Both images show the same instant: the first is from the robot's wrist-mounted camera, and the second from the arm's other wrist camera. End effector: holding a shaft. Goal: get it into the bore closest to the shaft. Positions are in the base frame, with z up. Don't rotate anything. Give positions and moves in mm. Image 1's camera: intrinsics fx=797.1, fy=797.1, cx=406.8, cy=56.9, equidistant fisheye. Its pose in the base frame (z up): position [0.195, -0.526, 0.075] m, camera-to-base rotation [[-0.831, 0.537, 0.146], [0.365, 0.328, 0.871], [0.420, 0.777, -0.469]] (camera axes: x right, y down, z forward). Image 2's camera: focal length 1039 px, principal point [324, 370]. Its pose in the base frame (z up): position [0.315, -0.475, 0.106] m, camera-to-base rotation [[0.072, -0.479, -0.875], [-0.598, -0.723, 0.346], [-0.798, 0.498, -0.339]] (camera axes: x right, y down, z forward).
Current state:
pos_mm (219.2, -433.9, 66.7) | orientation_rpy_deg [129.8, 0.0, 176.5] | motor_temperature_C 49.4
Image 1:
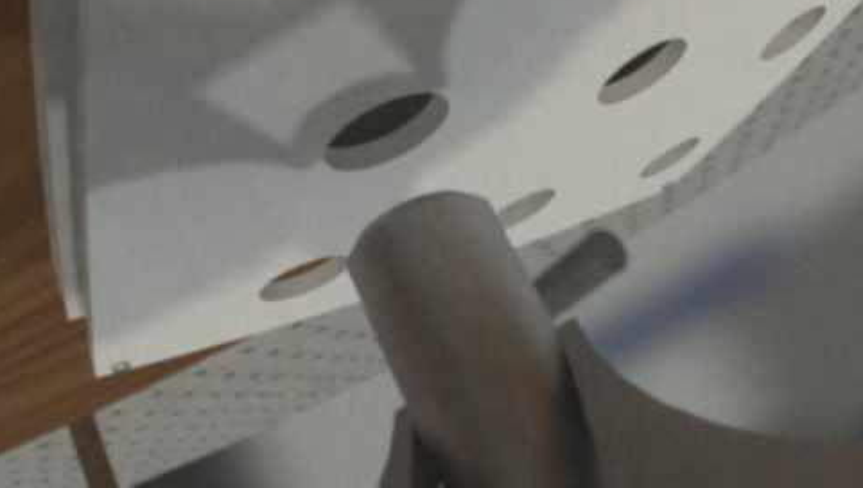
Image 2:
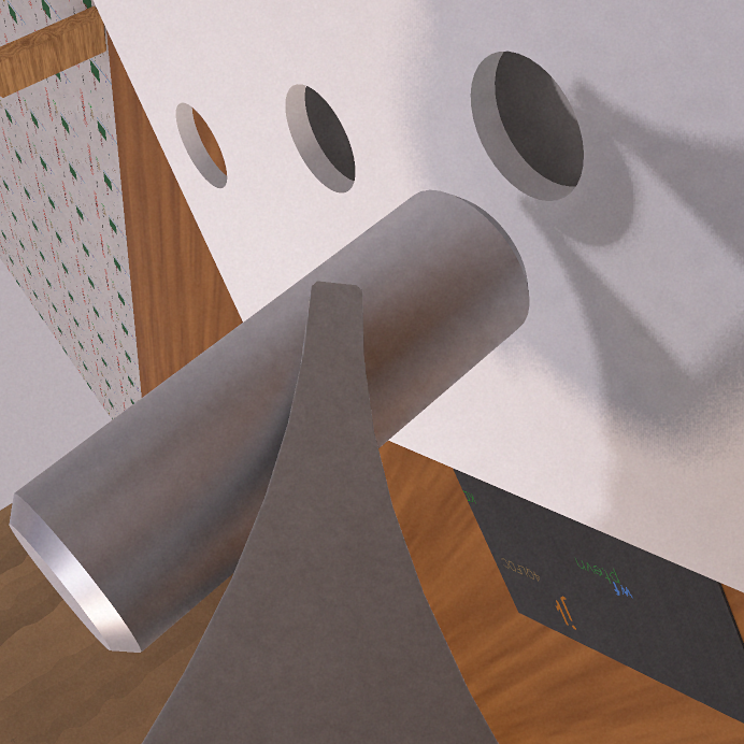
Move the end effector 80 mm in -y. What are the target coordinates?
(219.2, -513.9, 66.7)
